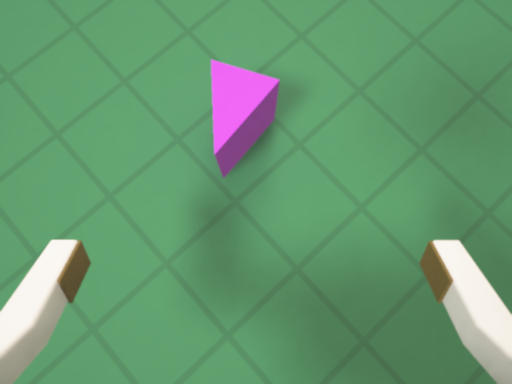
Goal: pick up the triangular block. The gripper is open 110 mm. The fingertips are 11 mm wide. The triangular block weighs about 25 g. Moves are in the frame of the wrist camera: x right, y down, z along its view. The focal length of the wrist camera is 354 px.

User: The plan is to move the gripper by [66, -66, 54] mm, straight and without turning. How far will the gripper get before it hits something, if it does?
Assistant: About 63 mm

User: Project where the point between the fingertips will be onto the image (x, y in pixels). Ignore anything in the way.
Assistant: [392, 94]

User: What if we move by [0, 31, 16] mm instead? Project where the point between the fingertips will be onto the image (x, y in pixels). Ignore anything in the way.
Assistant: [255, 328]

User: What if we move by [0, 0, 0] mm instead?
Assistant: [255, 251]

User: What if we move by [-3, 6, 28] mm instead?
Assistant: [247, 255]
